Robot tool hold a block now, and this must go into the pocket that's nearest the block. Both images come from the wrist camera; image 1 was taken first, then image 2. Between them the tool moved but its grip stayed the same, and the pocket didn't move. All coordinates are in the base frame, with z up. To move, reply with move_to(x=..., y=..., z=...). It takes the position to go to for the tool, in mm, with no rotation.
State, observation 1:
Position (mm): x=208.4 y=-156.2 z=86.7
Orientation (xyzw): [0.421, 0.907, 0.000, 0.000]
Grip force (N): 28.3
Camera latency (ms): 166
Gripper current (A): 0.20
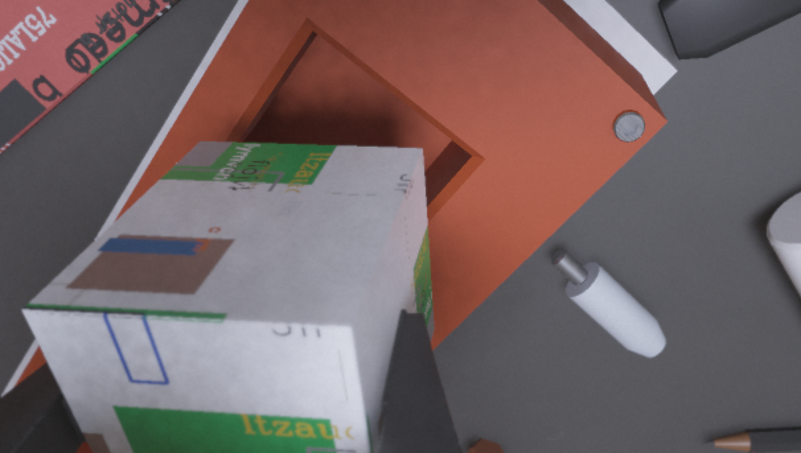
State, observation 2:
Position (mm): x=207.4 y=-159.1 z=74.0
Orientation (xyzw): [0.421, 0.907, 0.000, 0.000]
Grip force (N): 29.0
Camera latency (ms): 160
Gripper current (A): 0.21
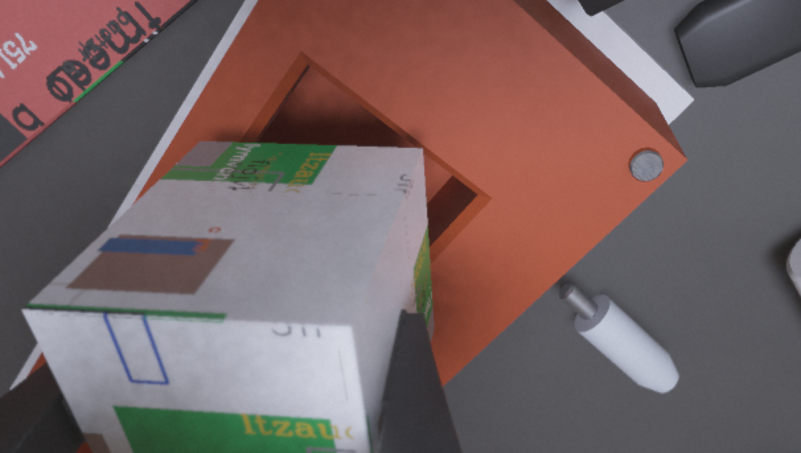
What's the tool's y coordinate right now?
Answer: -159.1

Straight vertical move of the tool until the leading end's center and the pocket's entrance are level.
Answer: move_to(x=207.4, y=-159.1, z=63.7)

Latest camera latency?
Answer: 160 ms

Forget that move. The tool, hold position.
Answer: move_to(x=207.4, y=-159.1, z=74.0)

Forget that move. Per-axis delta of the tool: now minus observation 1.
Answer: x=-1.0 y=-2.9 z=-12.7
